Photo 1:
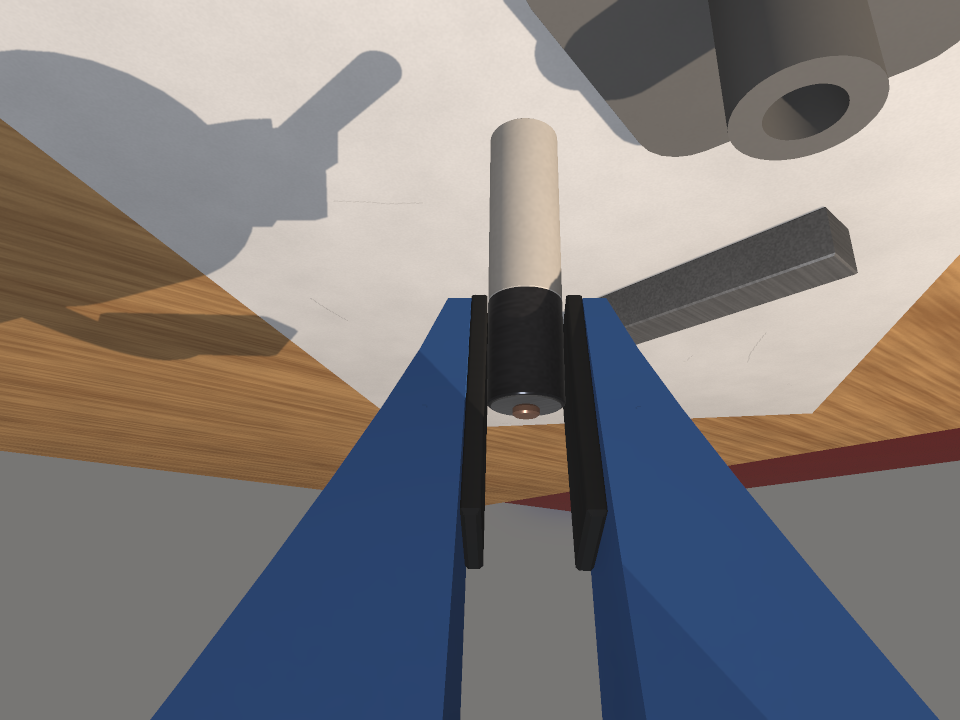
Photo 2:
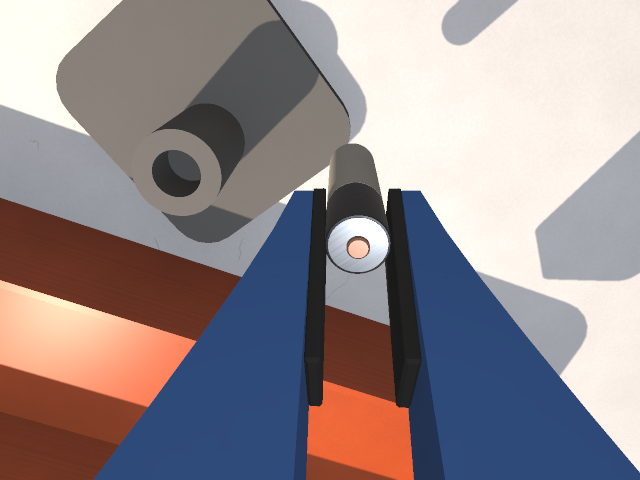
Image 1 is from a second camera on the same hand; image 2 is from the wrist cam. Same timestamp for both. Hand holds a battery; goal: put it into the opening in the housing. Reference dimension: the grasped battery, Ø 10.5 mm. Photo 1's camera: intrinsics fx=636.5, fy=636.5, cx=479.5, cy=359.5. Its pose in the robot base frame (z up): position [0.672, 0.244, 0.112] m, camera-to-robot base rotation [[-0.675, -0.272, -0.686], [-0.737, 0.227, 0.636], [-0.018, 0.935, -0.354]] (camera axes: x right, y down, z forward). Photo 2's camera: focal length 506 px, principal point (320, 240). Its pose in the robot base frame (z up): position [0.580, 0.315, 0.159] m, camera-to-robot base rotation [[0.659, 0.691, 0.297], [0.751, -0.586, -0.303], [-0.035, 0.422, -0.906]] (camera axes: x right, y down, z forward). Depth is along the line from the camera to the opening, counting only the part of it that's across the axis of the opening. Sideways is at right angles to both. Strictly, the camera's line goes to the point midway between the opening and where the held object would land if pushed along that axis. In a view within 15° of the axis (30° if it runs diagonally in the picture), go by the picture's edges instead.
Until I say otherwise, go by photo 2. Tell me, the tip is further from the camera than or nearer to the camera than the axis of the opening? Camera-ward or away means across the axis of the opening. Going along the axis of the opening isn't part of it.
Nearer
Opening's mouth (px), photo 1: (804, 113)
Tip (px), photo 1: (523, 139)
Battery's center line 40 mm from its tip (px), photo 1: (525, 378)
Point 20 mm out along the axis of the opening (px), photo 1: (827, 226)
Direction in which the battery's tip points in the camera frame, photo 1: [0.02, -0.94, 0.35]
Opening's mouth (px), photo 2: (176, 174)
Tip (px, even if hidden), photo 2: (351, 164)
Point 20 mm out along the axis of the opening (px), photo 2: (148, 203)
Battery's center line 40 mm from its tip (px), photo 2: (357, 235)
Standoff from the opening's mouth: 2.1 mm
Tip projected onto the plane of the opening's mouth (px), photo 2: (351, 162)
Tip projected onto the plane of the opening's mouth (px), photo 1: (523, 129)
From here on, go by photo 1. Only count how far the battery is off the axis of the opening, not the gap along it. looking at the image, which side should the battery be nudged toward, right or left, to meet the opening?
right
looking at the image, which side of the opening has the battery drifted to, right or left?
left
